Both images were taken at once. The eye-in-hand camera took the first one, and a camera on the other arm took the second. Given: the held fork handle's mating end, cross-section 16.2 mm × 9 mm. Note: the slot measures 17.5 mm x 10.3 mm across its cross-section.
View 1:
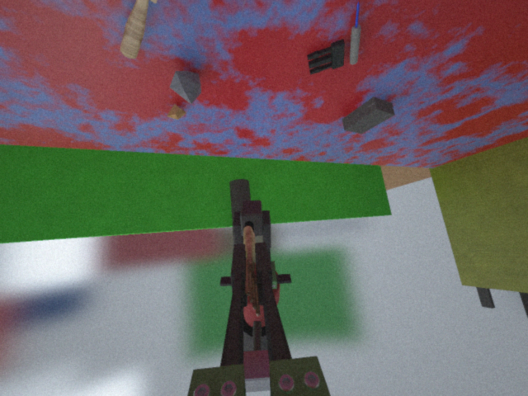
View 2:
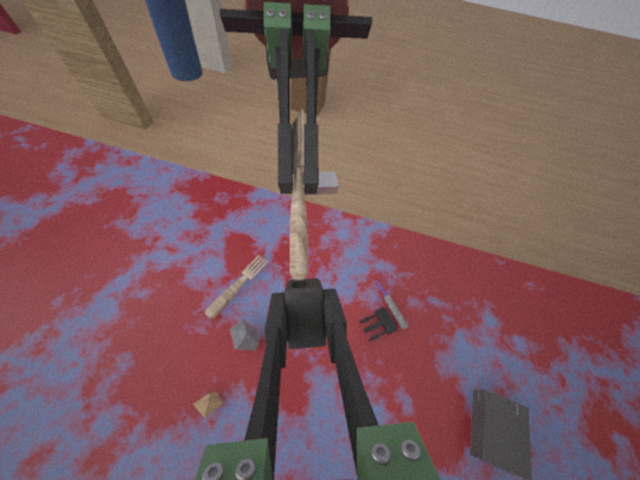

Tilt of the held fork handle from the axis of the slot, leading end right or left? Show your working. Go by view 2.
Leading end at [298, 278]
50 mm back along its center line: [298, 203]
If it were straight, that would be at [293, 202]
The difference has a component of 4.5 px right
At about 1.53 px/mm, that's 4.5 / 1.53 = 2.9 mm
Its rear end leans asin(2.9 / 50) = 3° that way, so its leading end points left
So: Left
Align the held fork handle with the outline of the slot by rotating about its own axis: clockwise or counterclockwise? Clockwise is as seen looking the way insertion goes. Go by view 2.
Clockwise
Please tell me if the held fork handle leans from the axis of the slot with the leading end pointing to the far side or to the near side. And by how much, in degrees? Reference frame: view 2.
9 degrees to the near side
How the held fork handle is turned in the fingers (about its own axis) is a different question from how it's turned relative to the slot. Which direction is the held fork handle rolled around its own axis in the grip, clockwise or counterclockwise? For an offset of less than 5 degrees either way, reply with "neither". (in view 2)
Counterclockwise
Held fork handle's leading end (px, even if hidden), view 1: [249, 231]
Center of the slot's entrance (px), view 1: [249, 227]
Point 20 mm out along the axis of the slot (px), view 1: [248, 237]
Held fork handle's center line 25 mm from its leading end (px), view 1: [249, 241]
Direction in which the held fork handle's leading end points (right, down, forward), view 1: [-0.08, -0.24, 0.97]
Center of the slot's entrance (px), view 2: [299, 284]
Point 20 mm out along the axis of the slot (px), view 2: [297, 254]
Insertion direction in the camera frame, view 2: [0.06, 0.99, 0.09]
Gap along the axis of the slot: 4.2 mm
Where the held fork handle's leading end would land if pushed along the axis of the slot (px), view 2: [299, 285]
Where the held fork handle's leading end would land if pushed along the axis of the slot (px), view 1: [249, 229]
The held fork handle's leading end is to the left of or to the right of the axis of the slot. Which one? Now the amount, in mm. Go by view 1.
0.1 mm right
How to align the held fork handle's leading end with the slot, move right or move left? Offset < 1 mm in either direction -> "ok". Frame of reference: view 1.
ok
